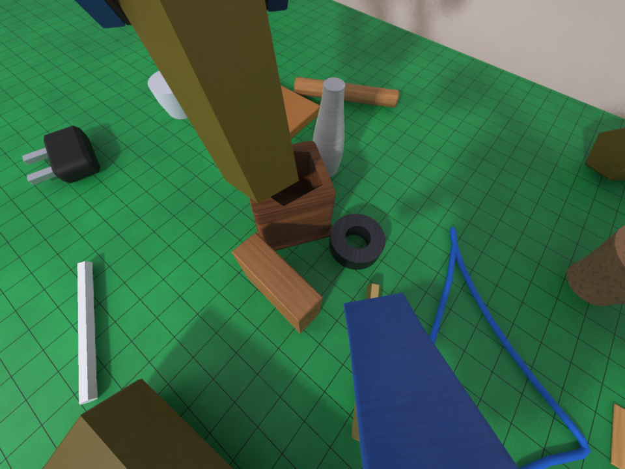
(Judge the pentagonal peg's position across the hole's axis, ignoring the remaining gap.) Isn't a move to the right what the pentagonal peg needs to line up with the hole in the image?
Yes
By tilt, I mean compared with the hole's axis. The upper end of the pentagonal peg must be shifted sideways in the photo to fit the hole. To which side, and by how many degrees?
Right, 5.6°
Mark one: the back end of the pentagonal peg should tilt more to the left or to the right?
right
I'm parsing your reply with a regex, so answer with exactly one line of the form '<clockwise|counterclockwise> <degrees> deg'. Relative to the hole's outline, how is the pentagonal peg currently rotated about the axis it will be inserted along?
clockwise 1.7 deg
